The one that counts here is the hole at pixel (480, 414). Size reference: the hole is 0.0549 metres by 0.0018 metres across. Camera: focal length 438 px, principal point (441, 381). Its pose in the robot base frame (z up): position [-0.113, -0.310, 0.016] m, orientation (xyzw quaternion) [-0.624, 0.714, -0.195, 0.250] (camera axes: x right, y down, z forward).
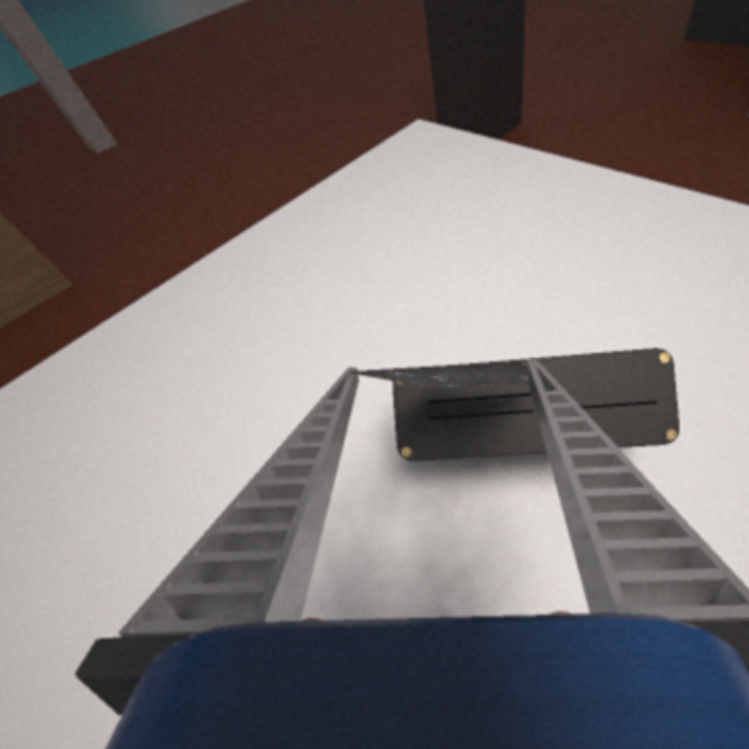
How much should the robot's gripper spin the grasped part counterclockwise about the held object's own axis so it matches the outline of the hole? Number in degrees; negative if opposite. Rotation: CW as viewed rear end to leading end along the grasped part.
2
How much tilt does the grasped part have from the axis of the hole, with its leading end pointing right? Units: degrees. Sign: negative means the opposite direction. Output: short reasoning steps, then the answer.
Leading end at (483, 384)
50 mm back along its center line: (458, 376)
If it were straight, that would be at (485, 383)
The difference has a component of 26.9 px left
At about 2.63 px/mm, that's 26.9 / 2.63 = 10.2 mm
Its rear end leans asin(10.2 / 50) = 12° that way, so its leading end points right
Final answer: 12
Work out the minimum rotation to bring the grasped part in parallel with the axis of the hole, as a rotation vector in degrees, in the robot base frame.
[9, -5, 7]
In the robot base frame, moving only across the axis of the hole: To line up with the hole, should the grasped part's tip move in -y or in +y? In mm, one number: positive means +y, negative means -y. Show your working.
Move right ≈ -1.5 mm, along [-0.14, -0.99, -0.04]
Move down in the image ≈ 15.6 mm, along [-0.81, 0.14, -0.57]
y: -1.5 × -0.99 + 15.6 × 0.14 = 3.7 mm
Final answer: 3.7
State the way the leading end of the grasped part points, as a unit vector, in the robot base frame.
[0.49, -0.24, -0.84]
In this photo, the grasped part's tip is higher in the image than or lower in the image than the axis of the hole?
Higher
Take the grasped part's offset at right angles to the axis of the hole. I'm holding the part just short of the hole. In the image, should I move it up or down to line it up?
down
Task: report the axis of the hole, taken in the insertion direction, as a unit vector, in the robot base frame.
[0.57, -0.05, -0.82]
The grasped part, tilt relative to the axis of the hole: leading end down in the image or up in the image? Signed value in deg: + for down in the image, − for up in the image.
3
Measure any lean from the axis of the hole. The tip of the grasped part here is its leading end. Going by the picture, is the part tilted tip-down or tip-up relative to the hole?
tip-down
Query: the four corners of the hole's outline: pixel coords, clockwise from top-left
(429, 416), (532, 409), (532, 412), (430, 420)
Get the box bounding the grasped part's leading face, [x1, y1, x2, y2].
[434, 381, 536, 388]
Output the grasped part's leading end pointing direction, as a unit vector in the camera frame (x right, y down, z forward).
[0.29, 0.07, 0.96]
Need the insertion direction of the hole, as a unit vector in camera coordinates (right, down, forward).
[0.08, 0.02, 1.00]
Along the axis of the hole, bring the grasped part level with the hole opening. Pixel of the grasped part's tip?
(483, 385)
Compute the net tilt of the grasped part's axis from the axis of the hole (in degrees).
12
